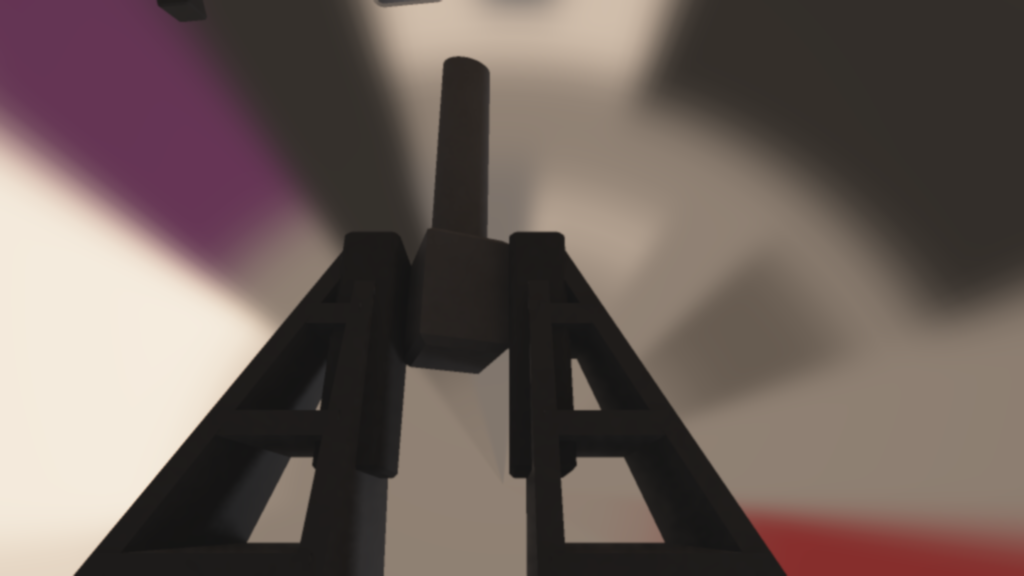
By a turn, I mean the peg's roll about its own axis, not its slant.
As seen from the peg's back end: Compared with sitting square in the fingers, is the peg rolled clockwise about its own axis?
yes

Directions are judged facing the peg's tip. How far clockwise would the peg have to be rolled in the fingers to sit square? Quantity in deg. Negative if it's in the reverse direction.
20.6

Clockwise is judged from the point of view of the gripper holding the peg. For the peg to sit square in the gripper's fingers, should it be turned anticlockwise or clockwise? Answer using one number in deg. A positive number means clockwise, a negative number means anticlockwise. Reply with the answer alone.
-20.6

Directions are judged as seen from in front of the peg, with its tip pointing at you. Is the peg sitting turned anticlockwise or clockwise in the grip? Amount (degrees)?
anticlockwise, 20.6°
